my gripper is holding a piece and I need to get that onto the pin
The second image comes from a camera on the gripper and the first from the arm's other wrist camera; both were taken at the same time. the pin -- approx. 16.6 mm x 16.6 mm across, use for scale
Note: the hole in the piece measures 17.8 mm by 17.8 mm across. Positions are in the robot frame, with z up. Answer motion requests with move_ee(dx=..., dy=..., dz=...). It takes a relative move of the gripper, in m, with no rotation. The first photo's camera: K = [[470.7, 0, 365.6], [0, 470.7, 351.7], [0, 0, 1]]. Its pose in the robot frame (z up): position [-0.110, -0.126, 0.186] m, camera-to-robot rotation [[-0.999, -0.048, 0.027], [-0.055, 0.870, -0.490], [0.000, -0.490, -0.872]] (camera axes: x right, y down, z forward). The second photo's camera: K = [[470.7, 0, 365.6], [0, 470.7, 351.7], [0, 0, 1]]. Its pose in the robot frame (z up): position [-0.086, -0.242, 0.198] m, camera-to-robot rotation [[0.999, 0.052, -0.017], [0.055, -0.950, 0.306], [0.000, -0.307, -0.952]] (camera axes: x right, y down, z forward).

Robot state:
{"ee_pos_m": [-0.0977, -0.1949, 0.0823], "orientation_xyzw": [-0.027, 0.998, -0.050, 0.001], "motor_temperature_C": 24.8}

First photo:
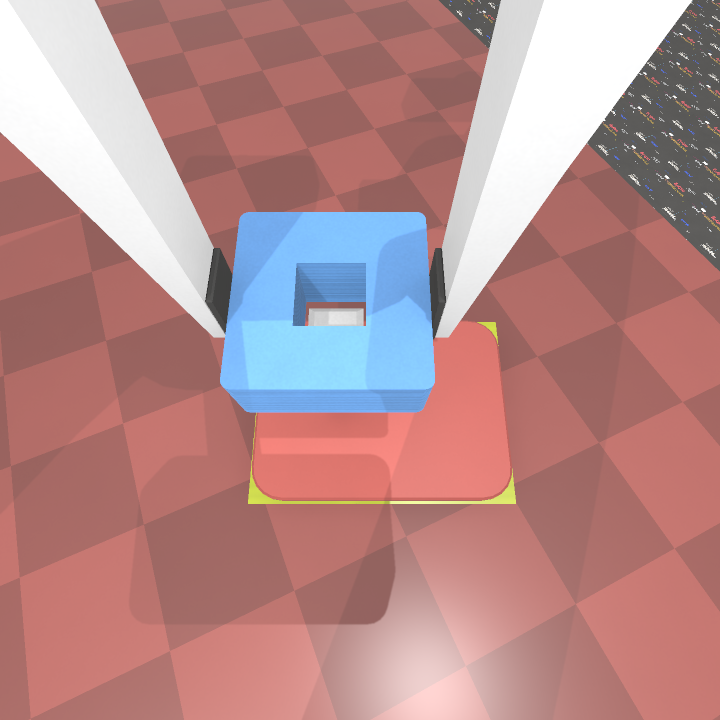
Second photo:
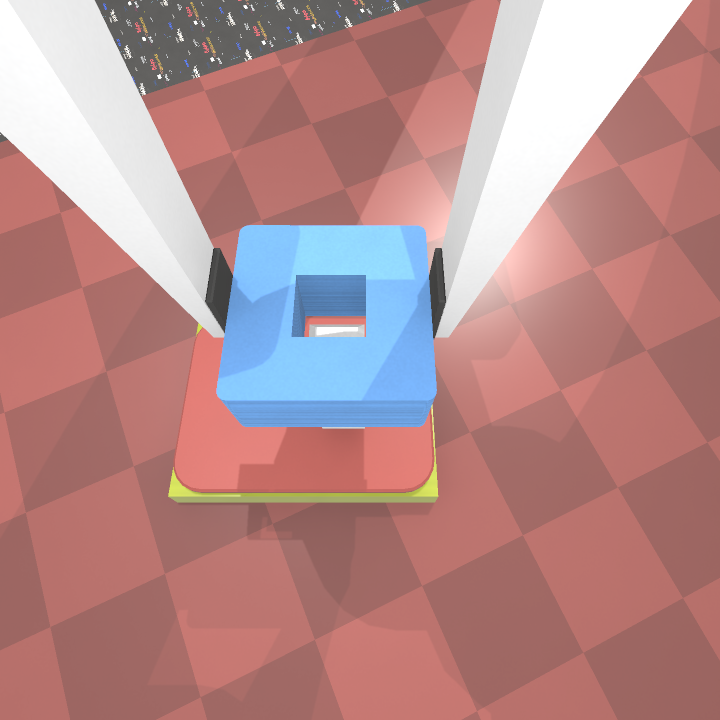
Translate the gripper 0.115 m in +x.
move_ee(dx=0.1150, dy=0.0000, dz=0.0000)
